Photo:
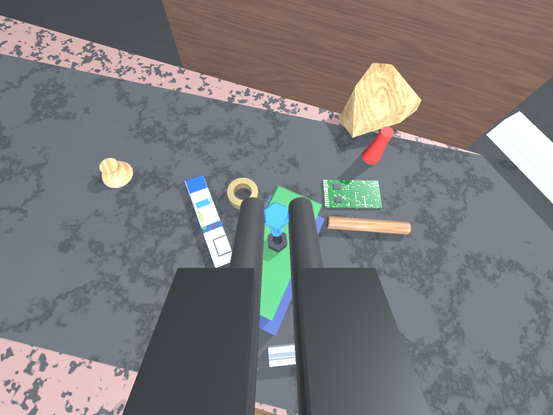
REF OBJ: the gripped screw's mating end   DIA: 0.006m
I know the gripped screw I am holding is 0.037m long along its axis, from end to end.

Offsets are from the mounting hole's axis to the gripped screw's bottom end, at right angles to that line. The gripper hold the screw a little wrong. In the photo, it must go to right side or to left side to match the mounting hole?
Right side
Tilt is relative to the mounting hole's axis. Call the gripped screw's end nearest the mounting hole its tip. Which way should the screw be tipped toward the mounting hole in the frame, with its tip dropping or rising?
dropping
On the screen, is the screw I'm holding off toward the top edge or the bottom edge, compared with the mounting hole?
bottom
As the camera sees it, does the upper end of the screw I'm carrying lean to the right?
No
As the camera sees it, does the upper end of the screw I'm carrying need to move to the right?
Yes
